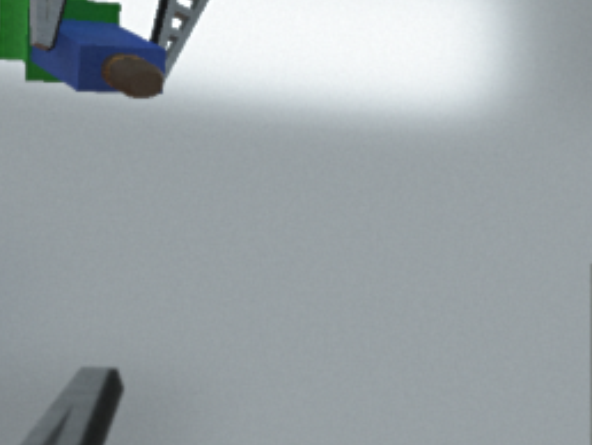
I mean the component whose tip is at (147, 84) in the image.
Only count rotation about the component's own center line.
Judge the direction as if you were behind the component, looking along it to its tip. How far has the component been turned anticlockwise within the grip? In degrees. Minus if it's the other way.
-18.7

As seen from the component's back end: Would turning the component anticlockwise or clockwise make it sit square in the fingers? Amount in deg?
Anticlockwise, 18.7 degrees

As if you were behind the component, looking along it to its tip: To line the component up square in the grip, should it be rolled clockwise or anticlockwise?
Anticlockwise

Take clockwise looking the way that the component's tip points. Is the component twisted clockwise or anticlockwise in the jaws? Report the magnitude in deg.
Clockwise, 18.7 degrees
